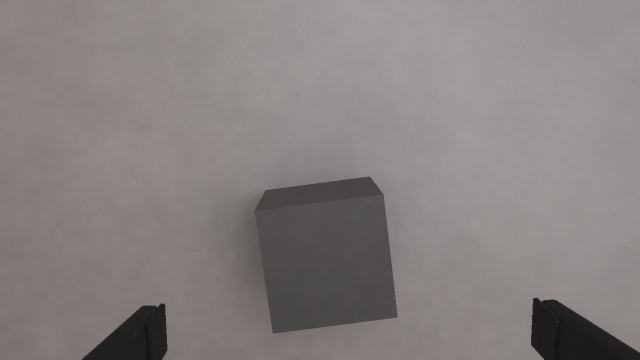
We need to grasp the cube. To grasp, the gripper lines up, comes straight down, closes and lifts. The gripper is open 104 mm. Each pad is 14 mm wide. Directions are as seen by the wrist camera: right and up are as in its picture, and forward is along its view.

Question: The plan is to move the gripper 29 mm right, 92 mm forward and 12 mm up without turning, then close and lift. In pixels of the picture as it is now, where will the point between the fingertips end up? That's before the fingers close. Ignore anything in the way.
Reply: (402, 244)

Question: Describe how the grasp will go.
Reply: A finger hits the cube on the way in.

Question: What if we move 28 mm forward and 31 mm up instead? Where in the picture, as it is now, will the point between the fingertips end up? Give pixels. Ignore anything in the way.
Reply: (345, 210)

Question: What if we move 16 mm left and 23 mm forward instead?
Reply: (297, 305)
